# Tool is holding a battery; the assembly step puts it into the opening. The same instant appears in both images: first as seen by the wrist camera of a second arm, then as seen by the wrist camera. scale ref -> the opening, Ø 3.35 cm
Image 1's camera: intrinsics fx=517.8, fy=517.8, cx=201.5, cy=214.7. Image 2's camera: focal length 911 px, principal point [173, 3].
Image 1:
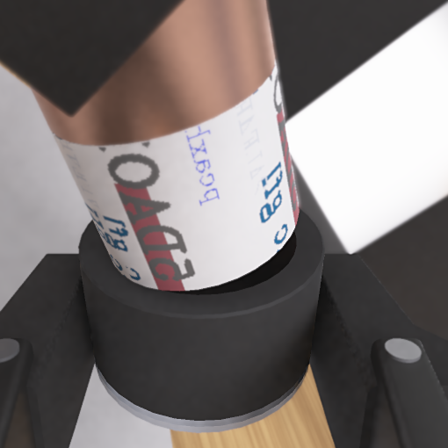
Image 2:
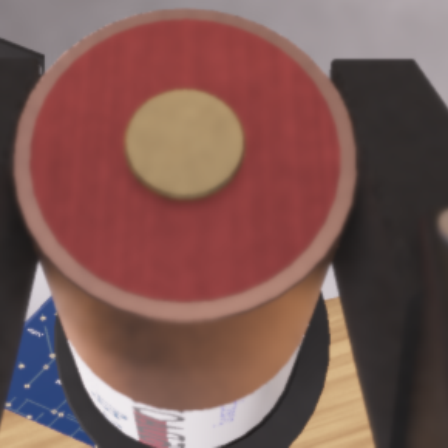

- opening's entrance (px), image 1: [201, 234]
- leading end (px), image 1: [201, 220]
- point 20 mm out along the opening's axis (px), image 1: [200, 128]
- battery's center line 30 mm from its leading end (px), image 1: [149, 52]
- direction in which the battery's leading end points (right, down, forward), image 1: [0.24, 0.77, 0.59]
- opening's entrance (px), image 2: [194, 331]
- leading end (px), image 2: [184, 331]
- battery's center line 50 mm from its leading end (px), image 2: [184, 193]
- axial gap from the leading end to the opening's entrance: 4 mm
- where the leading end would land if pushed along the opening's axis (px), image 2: [181, 332]
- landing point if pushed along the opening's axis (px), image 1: [202, 241]
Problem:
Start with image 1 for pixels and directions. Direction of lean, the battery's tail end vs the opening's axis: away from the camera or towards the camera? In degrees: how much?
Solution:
towards, 7.0°
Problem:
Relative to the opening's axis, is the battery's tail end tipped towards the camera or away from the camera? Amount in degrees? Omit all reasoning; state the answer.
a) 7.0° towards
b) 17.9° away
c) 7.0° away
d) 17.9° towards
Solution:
a
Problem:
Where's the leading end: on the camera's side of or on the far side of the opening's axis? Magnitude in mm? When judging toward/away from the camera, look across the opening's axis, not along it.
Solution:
camera's side, 2 mm
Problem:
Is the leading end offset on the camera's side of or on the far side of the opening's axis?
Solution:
camera's side
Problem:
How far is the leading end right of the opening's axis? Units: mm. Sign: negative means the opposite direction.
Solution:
0
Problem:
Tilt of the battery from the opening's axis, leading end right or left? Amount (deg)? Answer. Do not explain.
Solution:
right, 13.5°
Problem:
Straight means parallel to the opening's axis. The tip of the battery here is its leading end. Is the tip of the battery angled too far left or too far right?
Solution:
Too far right
